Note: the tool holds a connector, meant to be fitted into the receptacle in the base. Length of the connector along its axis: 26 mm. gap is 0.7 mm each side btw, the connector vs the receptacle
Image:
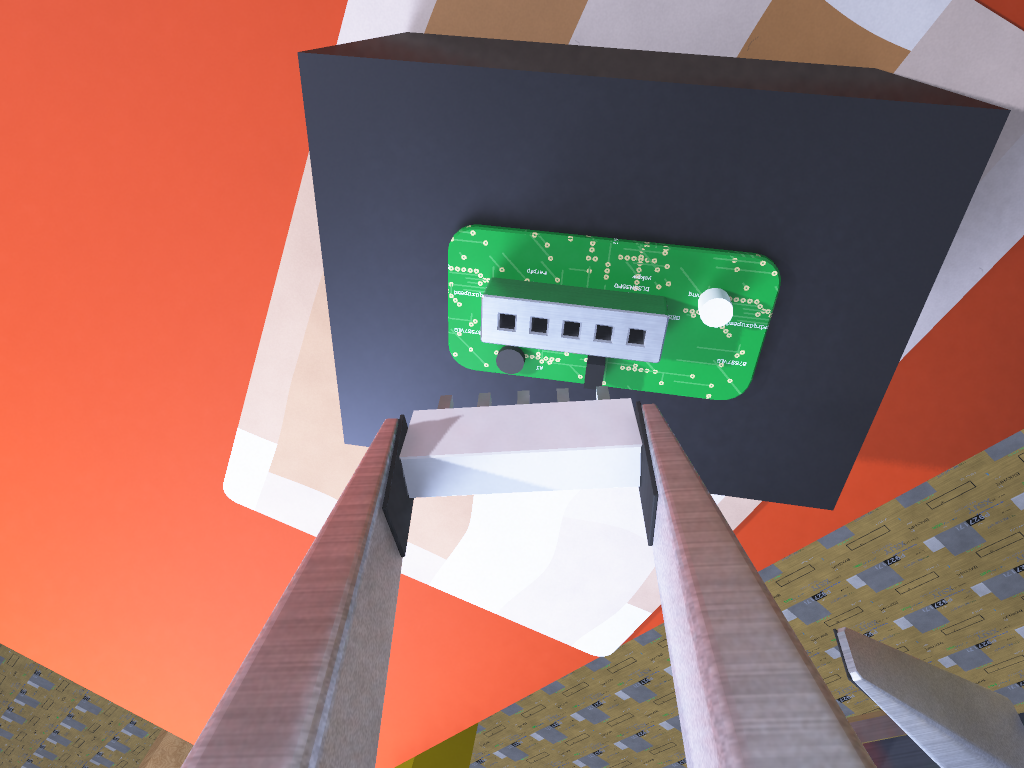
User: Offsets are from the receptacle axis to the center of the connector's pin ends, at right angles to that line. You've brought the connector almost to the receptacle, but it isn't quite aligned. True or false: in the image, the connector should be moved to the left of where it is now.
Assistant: False

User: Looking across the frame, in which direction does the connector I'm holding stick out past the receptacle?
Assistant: To the left.

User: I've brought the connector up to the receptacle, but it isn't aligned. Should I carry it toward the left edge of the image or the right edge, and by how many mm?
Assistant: The right edge, 7 mm

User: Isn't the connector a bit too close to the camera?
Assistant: No

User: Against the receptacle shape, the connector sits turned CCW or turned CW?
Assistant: CCW

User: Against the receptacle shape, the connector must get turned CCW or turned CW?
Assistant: CW

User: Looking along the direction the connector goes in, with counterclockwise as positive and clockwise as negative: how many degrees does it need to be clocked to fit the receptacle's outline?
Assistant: -8°

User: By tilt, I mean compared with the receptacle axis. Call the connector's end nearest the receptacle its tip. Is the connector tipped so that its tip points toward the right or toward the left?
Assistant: Its tip points toward the left.

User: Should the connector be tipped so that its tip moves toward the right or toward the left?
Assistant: Its tip should move toward the right.

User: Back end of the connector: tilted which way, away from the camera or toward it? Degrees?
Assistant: Toward the camera, 3°

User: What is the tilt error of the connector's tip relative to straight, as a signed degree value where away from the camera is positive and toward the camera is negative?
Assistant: +3°

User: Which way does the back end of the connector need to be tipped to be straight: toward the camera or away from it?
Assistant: The back end needs to be tipped away from the camera.
